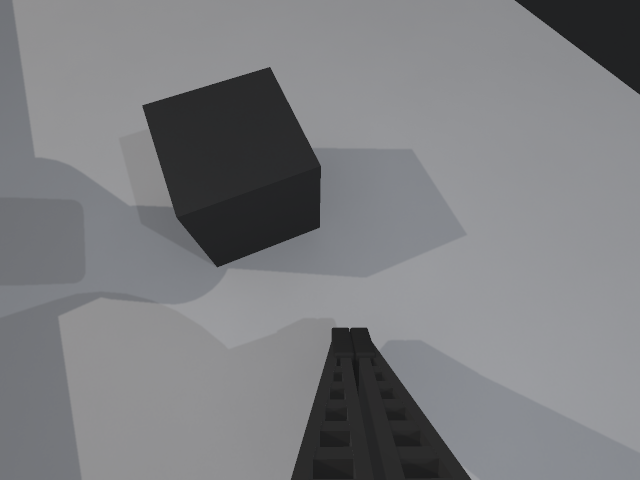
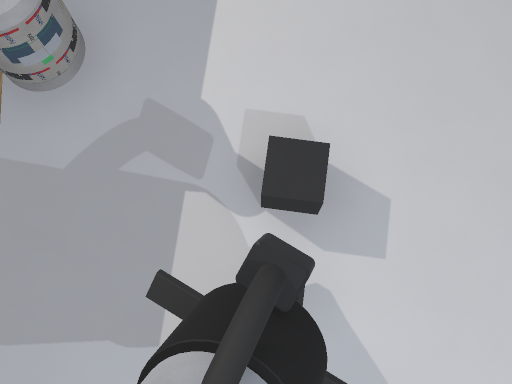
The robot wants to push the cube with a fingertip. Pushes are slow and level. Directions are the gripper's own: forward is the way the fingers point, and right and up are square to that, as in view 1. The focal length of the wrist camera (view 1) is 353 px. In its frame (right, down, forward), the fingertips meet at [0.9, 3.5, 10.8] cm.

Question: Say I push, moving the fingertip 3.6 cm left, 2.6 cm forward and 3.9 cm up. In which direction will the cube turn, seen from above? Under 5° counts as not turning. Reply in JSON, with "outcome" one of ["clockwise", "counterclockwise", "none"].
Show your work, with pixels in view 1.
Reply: The push goes from [349, 354] to [243, 217].
In view 1, it goes mostly up.
The center of mass is at [241, 174]. Projected to the push's height, it's at [247, 190].
The push's line passes left of the center of mass.
Pushing up, left of the center of mass, turns it clockwise.
Answer: {"outcome": "clockwise"}
